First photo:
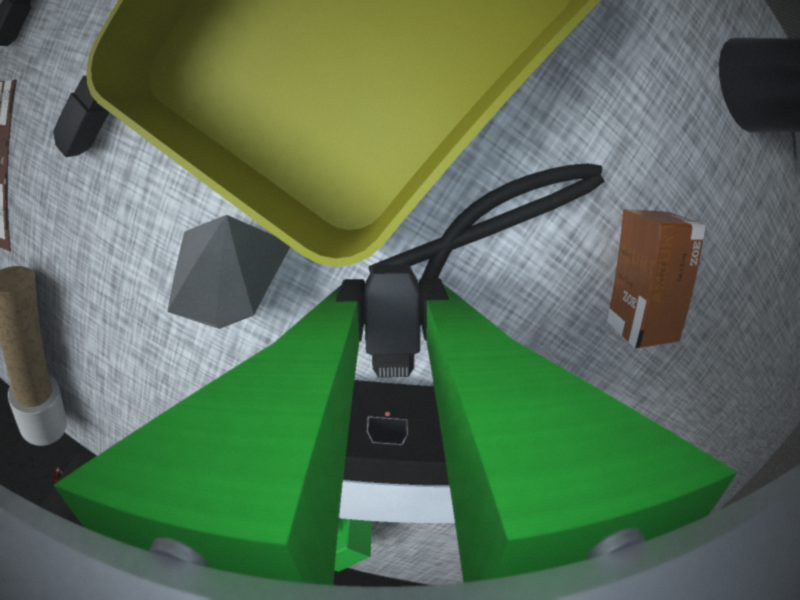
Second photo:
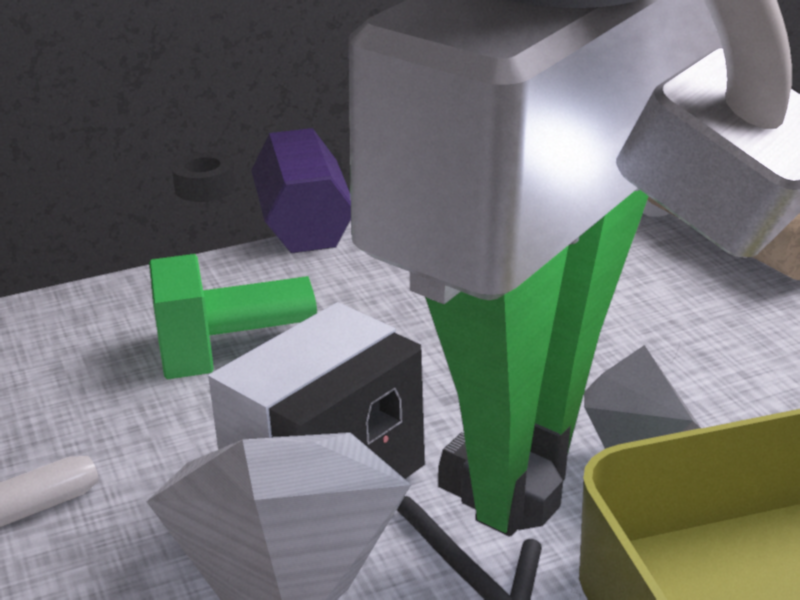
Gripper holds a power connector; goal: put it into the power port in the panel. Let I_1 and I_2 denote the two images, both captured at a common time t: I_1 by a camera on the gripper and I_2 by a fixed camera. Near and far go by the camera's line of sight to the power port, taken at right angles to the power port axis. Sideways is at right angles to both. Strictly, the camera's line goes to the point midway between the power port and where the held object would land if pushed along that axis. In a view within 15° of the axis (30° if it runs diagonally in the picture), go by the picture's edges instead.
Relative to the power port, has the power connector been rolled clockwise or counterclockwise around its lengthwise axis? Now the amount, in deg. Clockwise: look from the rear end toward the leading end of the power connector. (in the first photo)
0.0°

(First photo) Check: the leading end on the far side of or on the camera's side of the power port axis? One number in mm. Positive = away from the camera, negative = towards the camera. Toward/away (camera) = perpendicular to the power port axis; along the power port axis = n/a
3.9

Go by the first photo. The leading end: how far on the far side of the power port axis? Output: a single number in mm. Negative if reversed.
3.9

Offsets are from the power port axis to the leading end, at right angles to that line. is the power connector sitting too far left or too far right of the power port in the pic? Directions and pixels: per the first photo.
too far left

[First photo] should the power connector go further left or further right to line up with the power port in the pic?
further right

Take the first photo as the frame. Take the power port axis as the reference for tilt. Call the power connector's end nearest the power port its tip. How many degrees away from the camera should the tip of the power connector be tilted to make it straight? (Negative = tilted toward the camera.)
2.6°

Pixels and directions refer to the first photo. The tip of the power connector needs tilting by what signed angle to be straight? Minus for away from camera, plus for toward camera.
-2.6°

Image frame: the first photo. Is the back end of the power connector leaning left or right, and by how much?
Left, 7.1°

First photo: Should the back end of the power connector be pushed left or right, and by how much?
Right, 7.1°
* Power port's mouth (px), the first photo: [387, 430]
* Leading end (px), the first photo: [393, 367]
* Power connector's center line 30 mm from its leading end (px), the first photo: [392, 287]
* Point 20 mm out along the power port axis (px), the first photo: [392, 390]
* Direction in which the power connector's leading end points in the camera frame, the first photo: [0.01, 0.94, 0.35]
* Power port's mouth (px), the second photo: [383, 414]
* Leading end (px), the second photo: [450, 457]
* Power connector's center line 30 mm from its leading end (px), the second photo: [534, 495]
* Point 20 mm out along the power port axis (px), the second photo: [431, 438]
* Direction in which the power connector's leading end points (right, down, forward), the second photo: [-0.81, -0.32, 0.49]
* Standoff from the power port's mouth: 27.5 mm
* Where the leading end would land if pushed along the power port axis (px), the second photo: [385, 423]
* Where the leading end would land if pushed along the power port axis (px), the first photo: [386, 423]

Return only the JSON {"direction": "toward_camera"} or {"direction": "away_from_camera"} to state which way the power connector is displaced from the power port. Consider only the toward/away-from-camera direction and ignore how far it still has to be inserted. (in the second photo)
{"direction": "away_from_camera"}

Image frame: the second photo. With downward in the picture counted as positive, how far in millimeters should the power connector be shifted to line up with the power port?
-2.4 mm
